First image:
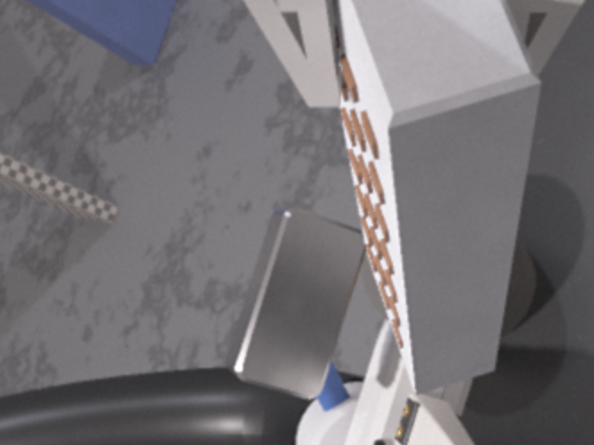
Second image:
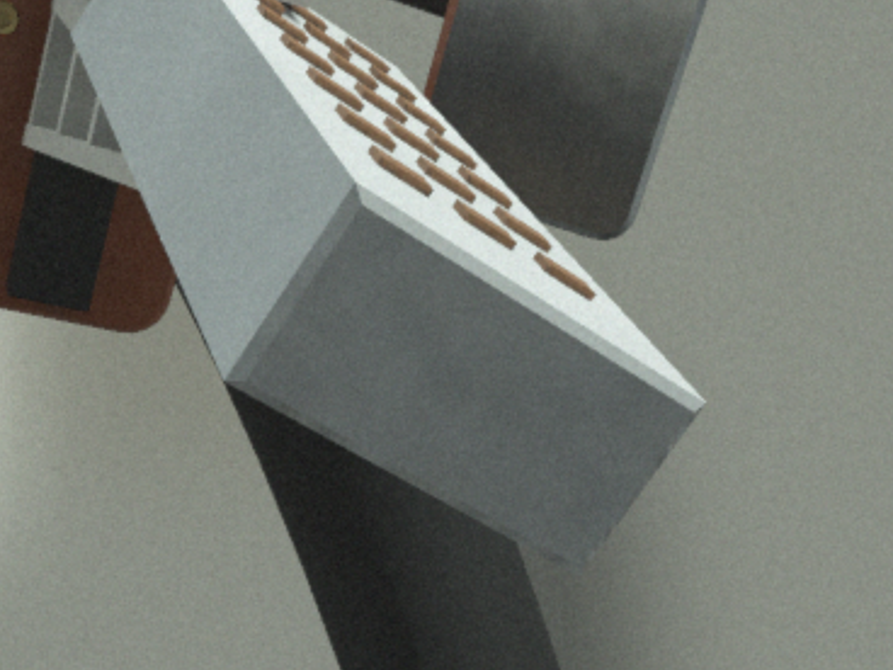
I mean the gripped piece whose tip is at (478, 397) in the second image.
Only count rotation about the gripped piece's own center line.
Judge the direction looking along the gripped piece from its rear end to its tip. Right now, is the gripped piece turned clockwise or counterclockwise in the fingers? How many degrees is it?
Counterclockwise, 18°
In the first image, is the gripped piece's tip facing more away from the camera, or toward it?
Away
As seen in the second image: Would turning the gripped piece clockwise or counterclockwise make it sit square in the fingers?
Counterclockwise
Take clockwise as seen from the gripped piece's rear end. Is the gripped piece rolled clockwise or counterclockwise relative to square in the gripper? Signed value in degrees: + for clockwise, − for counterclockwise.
-18
